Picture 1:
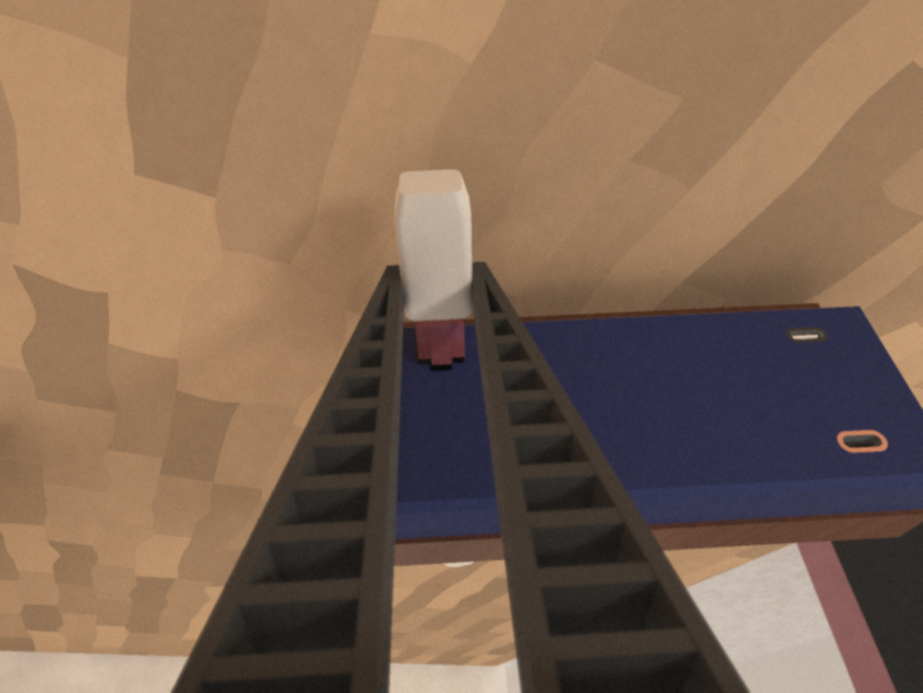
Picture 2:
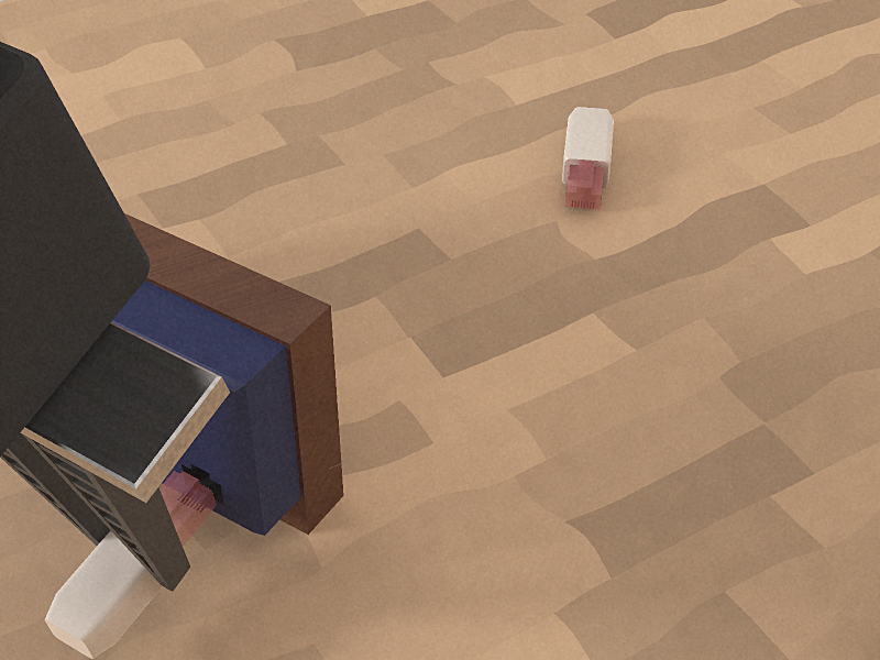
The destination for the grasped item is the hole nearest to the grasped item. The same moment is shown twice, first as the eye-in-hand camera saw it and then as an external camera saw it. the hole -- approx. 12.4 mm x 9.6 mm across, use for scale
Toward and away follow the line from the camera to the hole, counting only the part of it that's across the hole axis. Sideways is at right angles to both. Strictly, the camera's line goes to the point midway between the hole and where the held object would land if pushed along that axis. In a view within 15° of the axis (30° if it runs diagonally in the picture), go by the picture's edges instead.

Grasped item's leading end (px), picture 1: (441, 349)
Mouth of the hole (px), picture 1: (440, 352)
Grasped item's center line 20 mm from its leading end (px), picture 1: (437, 287)
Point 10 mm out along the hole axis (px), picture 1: (438, 327)
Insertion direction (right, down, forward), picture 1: [0.01, 0.61, 0.79]
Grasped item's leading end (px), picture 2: (196, 487)
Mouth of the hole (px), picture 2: (202, 484)
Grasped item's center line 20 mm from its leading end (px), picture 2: (144, 549)
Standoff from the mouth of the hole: 1.8 mm
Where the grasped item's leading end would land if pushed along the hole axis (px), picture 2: (201, 482)
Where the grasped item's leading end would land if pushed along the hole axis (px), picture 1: (441, 354)

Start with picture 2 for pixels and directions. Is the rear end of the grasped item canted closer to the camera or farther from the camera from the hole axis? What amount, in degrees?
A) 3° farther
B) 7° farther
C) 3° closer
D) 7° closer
B

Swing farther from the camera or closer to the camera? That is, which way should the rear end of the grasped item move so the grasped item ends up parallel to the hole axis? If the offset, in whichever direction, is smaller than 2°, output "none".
Closer

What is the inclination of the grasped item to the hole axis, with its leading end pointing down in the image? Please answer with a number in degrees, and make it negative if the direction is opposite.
-5

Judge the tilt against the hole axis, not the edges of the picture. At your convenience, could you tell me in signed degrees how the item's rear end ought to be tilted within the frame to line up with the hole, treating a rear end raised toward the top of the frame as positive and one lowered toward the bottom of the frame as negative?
+5°

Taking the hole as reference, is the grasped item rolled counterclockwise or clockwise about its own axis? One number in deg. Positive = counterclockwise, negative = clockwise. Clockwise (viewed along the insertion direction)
0

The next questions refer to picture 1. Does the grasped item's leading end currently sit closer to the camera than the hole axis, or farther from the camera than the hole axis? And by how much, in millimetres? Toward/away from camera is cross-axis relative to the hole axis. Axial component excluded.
0.6 mm closer
